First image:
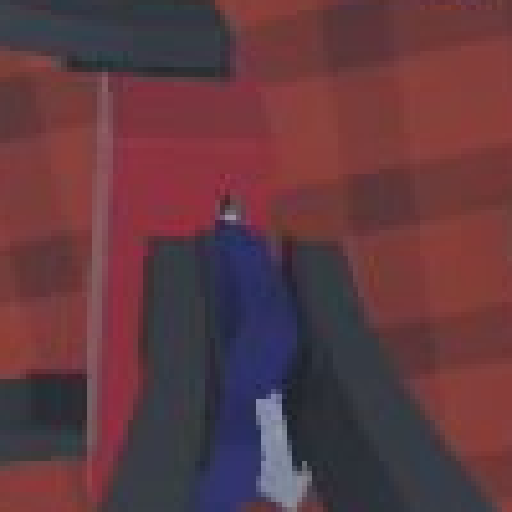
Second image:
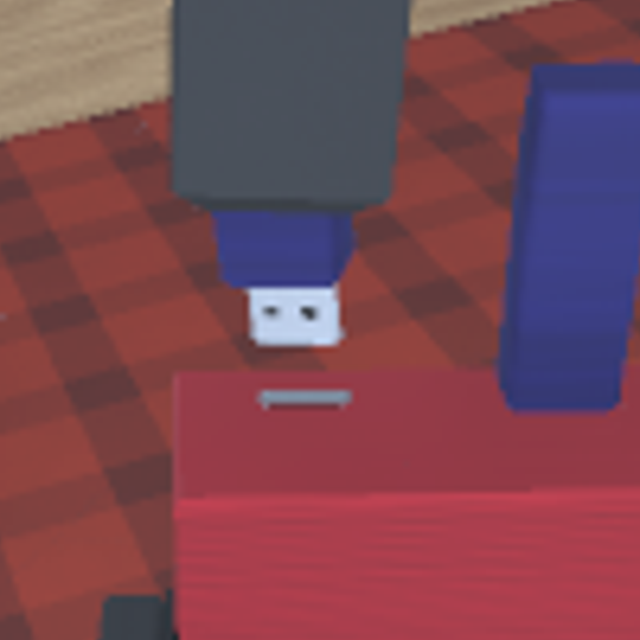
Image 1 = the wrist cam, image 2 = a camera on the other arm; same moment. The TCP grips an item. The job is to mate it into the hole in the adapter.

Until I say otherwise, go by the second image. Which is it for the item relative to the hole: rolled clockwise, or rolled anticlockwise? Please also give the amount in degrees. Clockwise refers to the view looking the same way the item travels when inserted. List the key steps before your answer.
Across its leading end, its midline runs from x=255, y=338 to x=340, y=340
Matched to the hole, that would run from x=254, y=345 to x=341, y=333
So it's rolled about 19° clockwise
=> Clockwise, 19°
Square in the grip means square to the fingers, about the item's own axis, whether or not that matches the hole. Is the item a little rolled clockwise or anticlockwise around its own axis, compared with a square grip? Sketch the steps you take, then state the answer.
Across its leading end, its midline runs from x=255, y=338 to x=340, y=340
Square in the fingers, that would run from x=254, y=345 to x=341, y=333
So it's rolled about 19° clockwise
=> Clockwise
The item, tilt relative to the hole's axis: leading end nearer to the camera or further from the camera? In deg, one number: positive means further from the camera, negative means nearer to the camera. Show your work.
If it were straight, the item would be seen about 63° from end-on
It's seen about 63° from end-on
Its back end leans 63 - 63 = 0°
=> 0
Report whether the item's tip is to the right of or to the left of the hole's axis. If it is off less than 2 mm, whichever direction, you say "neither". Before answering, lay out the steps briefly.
Leading end at x=297, y=339, hole at x=304, y=397
Gap along the axis ≈ 7.2 mm
Pushed straight in, it lands at x=296, y=408
Its miss has a component of 8.3 px to the left
Scale that way ≈ 10.46 px/mm
Offset = 8.3 / 10.46 = 0.8 mm
=> neither
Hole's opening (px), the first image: x=227, y=219
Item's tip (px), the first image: x=220, y=237
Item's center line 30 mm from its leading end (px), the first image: x=249, y=330
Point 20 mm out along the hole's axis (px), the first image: x=242, y=290
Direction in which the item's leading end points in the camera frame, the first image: [-0.01, -0.40, 0.91]
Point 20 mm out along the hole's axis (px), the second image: x=309, y=199
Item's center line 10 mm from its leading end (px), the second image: x=285, y=238
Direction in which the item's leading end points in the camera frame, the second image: [0.12, 0.80, 0.59]
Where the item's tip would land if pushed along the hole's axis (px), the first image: x=215, y=213
